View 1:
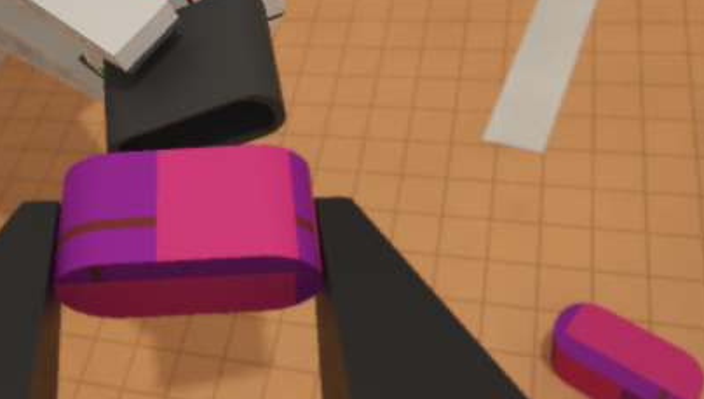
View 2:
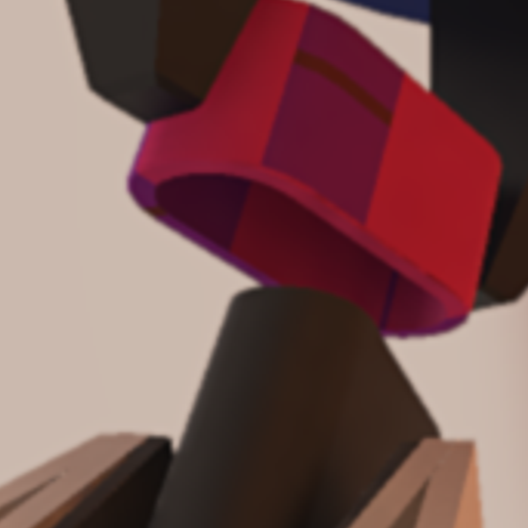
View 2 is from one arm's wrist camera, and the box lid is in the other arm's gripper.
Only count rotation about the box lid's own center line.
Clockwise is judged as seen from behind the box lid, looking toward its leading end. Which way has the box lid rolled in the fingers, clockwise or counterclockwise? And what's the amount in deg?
counterclockwise, 5°

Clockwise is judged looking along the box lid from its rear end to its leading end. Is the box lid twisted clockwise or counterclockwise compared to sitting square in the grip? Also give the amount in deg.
counterclockwise, 5°

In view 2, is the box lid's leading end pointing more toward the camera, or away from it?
toward
